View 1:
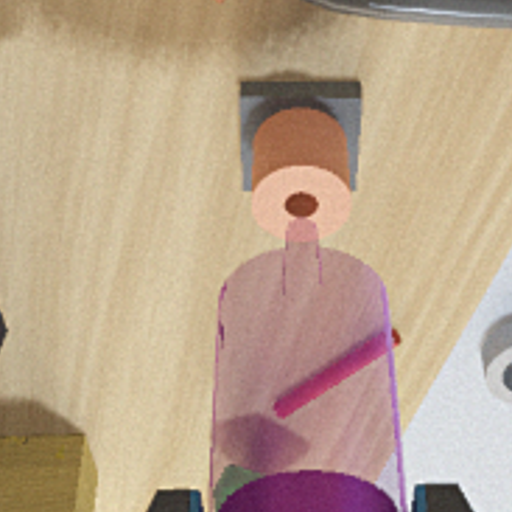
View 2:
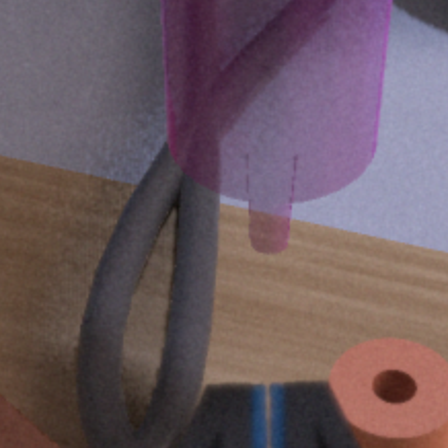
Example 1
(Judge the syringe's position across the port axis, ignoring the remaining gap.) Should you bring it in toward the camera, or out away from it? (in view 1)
Out away from it
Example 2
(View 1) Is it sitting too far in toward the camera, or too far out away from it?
Too far in toward the camera
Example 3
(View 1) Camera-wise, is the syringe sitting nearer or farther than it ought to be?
nearer
